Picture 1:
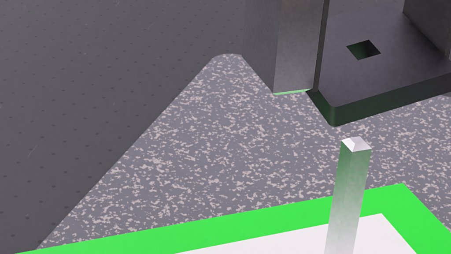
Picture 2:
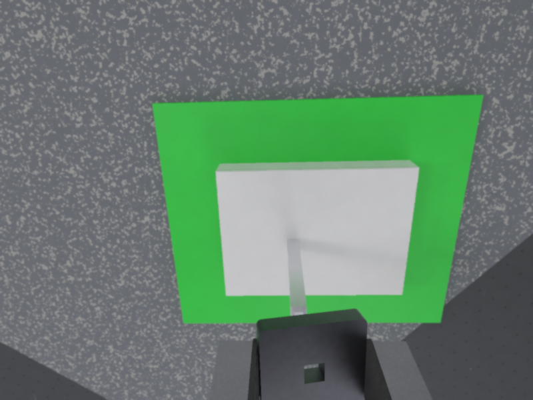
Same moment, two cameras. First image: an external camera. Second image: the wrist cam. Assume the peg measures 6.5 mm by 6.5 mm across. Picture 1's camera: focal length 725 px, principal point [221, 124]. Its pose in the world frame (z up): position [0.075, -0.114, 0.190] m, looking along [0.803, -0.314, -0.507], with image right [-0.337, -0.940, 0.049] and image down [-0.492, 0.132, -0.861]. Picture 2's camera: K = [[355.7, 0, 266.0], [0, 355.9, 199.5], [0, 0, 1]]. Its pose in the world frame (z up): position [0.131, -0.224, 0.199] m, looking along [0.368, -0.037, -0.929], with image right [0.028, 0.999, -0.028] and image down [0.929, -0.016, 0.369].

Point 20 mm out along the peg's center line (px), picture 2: [302, 353]
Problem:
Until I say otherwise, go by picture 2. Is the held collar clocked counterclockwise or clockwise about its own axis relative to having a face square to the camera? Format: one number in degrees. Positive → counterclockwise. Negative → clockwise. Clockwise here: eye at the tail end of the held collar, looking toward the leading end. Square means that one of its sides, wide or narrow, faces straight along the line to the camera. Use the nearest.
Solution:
-19
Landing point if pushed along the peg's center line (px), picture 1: [350, 140]
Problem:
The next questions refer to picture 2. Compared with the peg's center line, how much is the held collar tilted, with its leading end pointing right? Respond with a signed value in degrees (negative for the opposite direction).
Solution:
-11
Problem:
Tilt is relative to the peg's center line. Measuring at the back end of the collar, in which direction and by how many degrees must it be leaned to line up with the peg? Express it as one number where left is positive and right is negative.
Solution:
+11°
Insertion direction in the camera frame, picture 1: [-0.05, 0.86, 0.51]
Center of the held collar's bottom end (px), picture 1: [362, 70]
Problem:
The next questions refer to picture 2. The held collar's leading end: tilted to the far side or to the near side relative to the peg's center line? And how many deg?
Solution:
8° to the far side
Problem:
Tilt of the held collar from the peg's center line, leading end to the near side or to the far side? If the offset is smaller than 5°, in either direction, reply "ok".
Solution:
Far side
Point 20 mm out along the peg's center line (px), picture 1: [367, 78]
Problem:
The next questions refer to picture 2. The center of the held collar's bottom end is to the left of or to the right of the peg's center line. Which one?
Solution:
Right
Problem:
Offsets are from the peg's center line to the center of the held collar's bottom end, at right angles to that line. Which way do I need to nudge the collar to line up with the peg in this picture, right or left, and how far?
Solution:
Left, 2 mm
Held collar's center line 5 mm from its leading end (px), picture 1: [363, 55]
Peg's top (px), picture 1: [357, 140]
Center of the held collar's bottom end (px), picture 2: [308, 359]
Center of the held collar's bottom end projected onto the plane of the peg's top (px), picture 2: [304, 315]
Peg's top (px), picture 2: [298, 315]
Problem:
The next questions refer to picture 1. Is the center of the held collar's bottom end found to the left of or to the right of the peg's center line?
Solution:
Left
